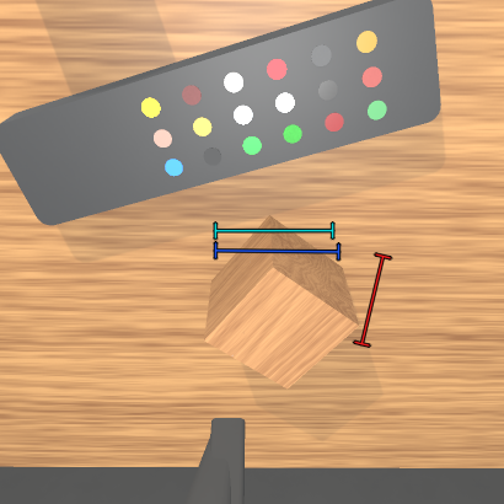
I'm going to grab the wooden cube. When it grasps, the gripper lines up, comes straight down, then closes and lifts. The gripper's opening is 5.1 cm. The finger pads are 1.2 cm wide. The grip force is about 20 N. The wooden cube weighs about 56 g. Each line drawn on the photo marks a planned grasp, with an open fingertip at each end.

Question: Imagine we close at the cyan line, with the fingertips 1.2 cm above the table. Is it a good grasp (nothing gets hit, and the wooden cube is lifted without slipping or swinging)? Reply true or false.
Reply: false
